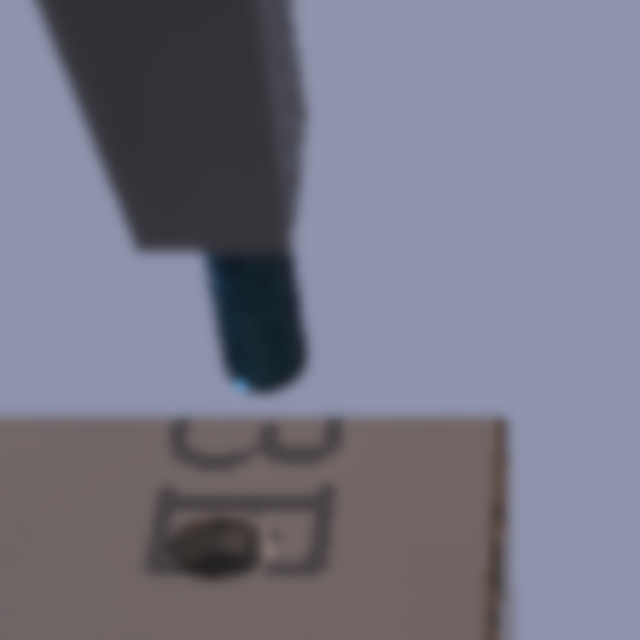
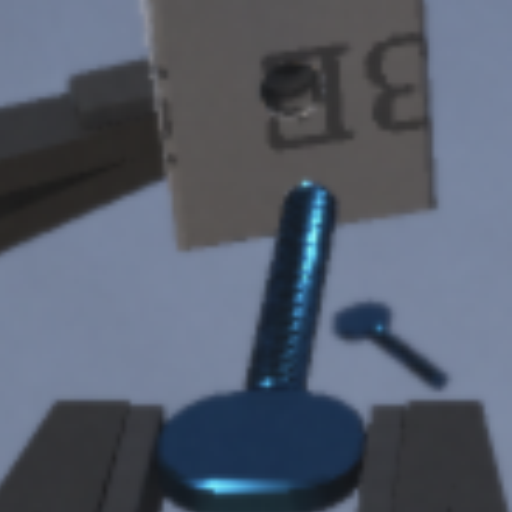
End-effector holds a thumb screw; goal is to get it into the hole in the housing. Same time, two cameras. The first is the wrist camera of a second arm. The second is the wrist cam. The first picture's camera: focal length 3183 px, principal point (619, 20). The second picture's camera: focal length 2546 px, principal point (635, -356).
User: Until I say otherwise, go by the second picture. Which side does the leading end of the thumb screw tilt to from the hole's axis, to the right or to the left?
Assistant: right
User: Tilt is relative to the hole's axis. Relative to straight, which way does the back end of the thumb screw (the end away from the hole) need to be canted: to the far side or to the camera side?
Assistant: Far side
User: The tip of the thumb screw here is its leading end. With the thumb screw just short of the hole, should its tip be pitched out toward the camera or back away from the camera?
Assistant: Out toward the camera
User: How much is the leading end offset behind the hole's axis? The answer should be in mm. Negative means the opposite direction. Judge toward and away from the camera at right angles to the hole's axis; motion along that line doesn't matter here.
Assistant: 2.7
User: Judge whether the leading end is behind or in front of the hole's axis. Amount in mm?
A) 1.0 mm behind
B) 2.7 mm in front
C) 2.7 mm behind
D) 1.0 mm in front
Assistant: C
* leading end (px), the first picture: (266, 363)
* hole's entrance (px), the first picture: (220, 545)
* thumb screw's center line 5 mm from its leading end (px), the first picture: (254, 290)
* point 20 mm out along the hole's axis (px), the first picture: (190, 188)
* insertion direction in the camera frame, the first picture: [0.00, 0.86, 0.51]
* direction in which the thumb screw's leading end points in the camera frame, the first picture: [0.02, 0.71, 0.71]
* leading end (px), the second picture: (311, 205)
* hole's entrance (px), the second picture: (292, 90)
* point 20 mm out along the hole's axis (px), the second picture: (329, 249)
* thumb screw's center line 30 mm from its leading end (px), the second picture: (254, 494)
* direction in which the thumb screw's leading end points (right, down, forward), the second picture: [0.00, -0.37, 0.93]
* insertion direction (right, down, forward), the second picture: [-0.25, -0.38, 0.89]
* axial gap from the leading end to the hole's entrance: 10.7 mm
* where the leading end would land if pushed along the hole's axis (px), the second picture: (292, 122)
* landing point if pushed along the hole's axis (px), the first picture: (279, 548)
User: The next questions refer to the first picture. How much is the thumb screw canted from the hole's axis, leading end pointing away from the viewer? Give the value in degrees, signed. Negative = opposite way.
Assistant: 14
